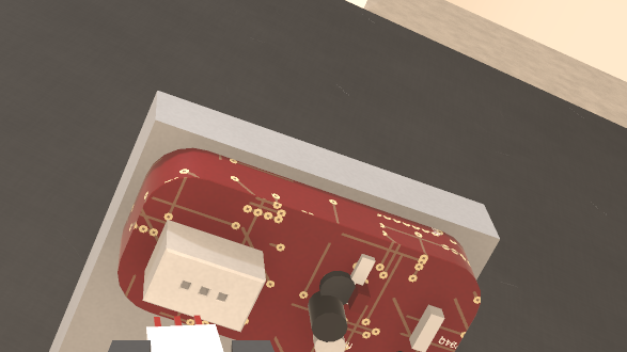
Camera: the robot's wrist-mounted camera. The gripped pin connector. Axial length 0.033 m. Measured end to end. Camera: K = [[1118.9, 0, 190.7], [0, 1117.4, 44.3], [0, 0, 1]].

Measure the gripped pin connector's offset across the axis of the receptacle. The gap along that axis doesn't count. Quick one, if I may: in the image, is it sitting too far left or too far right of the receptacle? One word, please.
left
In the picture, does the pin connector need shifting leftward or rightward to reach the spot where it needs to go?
It needs shifting rightward.
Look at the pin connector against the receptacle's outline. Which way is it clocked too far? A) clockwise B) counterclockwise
B
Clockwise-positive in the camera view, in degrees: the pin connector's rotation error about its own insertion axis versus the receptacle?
-21°
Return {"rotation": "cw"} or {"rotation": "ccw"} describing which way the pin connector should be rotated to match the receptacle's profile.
{"rotation": "cw"}
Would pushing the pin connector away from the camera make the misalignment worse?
Yes
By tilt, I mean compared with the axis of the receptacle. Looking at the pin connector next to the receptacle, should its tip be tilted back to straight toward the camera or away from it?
Its tip should be tilted back toward the camera.
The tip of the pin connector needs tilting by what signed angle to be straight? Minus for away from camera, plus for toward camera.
+16°
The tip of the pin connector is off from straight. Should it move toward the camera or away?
toward
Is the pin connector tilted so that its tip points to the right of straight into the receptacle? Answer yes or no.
no
